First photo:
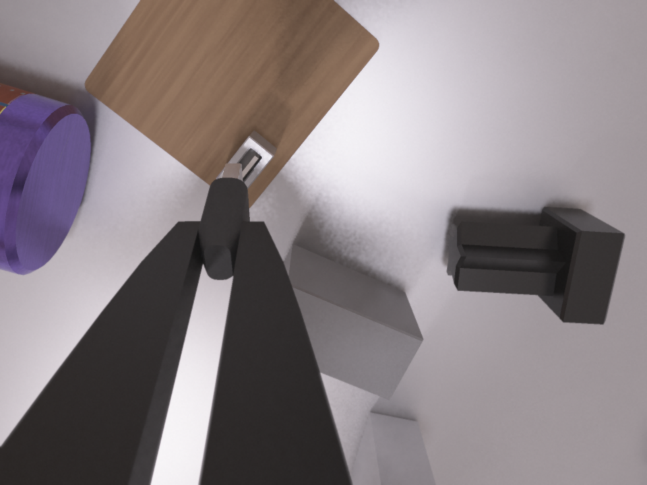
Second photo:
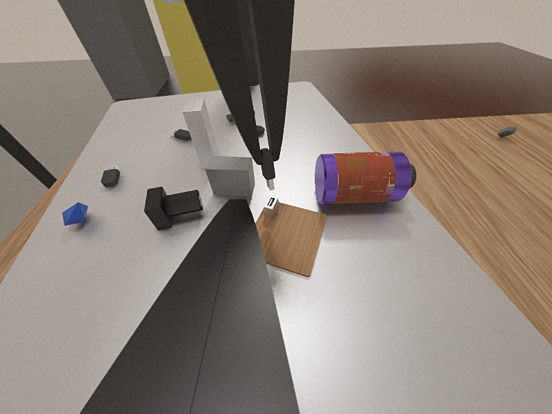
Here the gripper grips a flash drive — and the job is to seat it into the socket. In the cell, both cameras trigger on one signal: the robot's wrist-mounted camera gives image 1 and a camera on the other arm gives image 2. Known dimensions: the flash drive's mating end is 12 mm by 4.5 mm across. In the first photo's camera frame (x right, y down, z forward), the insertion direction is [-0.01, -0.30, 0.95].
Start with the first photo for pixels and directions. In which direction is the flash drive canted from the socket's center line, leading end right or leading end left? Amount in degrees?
0 deg
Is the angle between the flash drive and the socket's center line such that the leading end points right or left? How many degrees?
0 deg
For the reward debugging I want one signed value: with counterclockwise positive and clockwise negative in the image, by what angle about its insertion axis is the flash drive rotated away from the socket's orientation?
39°
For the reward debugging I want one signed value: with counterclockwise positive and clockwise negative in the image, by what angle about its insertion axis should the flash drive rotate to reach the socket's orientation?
-39°
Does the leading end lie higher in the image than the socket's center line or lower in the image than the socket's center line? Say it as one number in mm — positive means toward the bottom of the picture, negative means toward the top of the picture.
0.7
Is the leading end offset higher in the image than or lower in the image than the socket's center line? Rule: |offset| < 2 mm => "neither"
neither
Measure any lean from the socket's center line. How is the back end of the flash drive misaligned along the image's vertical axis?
Tilted down
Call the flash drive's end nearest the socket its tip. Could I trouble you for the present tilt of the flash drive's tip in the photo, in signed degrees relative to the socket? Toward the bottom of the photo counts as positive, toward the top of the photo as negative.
-19°
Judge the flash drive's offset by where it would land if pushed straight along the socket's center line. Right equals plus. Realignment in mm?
0.6 mm
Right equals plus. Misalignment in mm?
-0.6 mm
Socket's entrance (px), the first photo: (244, 167)
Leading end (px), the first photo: (235, 181)
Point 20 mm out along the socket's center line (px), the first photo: (236, 179)
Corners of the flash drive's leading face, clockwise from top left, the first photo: (225, 163), (241, 163), (244, 199), (228, 199)
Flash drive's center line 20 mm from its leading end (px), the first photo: (227, 221)
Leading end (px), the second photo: (270, 187)
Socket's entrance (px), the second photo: (271, 201)
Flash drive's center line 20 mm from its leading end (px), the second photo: (267, 168)
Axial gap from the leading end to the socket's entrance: 19.0 mm
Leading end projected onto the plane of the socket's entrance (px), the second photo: (271, 201)
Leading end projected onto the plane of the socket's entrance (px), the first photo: (242, 169)
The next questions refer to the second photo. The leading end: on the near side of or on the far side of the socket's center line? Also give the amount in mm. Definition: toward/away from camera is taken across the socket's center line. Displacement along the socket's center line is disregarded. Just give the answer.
Far side, 0.9 mm
